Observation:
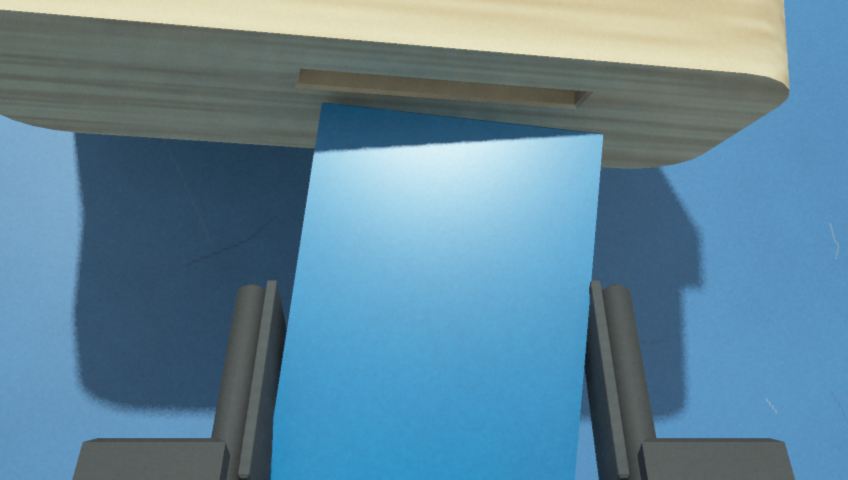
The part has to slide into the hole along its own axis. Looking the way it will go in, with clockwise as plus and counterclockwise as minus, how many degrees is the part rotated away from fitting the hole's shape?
-10°
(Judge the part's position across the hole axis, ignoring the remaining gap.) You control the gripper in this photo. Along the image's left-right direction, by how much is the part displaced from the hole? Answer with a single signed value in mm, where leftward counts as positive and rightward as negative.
-2.1 mm
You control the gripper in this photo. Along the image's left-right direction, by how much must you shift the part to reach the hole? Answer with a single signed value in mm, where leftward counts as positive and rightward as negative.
+2.1 mm
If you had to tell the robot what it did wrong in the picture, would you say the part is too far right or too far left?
I'd say it's too far right.
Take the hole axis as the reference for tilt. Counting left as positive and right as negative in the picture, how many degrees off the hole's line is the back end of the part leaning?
6°
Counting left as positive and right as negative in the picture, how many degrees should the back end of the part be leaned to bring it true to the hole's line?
-6°
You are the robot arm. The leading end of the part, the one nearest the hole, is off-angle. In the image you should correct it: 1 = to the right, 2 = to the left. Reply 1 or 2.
2
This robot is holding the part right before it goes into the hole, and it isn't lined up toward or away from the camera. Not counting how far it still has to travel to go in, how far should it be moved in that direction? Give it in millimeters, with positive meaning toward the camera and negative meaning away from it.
+3.5 mm
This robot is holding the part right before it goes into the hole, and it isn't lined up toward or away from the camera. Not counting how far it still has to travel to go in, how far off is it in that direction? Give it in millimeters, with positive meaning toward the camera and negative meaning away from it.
-3.5 mm
